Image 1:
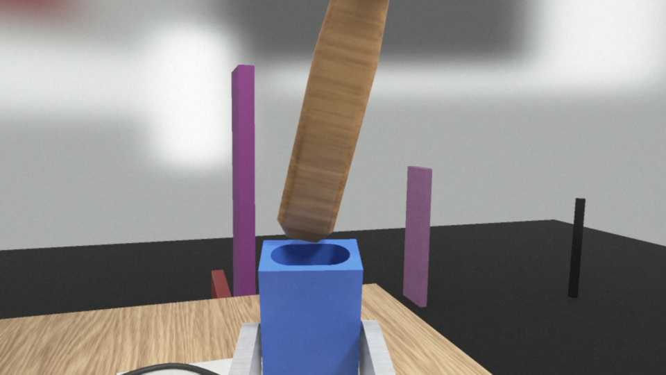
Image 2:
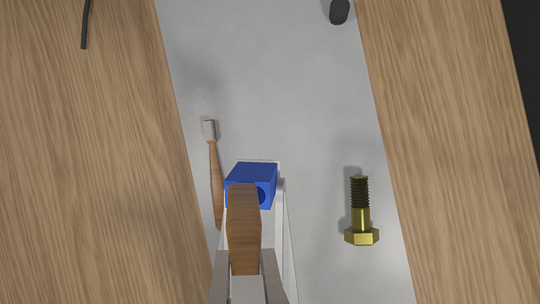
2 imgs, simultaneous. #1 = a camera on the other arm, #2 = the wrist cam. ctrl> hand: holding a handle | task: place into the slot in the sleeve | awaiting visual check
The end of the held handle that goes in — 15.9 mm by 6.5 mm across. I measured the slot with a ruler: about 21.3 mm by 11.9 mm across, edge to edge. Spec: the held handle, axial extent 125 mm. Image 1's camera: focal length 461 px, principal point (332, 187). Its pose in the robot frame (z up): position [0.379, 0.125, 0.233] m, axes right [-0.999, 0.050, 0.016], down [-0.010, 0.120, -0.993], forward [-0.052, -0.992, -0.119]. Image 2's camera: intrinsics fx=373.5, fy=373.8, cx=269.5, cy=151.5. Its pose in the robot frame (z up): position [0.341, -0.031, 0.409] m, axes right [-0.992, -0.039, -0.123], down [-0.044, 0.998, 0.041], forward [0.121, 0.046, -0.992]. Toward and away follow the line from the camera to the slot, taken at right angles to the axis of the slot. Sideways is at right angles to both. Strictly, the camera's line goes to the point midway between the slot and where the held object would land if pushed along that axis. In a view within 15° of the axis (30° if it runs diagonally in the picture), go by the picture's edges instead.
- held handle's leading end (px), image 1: (302, 237)
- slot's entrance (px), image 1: (310, 254)
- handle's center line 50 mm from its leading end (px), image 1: (346, 56)
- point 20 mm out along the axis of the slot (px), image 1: (310, 184)
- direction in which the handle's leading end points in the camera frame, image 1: [-0.24, 0.92, 0.32]
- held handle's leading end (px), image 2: (242, 186)
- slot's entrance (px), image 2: (247, 195)
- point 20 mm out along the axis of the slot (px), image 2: (239, 210)
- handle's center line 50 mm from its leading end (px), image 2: (243, 227)
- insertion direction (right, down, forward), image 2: [0.14, -0.27, 0.95]
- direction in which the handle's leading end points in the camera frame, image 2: [-0.08, -0.27, 0.96]
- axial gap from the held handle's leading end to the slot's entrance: 0.19 cm
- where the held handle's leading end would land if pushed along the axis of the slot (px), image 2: (243, 184)
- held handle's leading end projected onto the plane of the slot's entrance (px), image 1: (302, 243)

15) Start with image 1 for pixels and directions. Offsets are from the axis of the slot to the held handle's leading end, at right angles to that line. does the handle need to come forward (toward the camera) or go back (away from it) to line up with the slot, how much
forward, 6.2 mm

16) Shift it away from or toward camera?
Toward

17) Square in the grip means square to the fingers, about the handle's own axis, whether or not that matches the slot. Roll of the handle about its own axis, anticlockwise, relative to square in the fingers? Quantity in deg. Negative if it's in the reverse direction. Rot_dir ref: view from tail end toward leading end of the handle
-0.8

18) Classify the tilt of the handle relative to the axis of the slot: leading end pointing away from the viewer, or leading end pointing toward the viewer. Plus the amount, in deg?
toward, 0.4°

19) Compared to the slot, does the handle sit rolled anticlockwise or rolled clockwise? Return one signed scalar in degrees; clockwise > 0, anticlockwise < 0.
1.5

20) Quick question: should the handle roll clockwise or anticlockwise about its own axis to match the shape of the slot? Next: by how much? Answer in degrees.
anticlockwise, 1.5°

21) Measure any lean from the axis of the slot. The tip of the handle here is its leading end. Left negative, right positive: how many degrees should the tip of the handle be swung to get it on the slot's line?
12.7°

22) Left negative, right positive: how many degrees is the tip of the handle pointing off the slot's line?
-12.7°

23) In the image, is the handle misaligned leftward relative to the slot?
Yes

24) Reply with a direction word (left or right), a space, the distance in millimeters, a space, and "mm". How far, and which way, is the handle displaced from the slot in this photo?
left 2.2 mm

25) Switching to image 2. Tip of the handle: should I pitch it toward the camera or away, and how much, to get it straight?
Toward, 6.3°
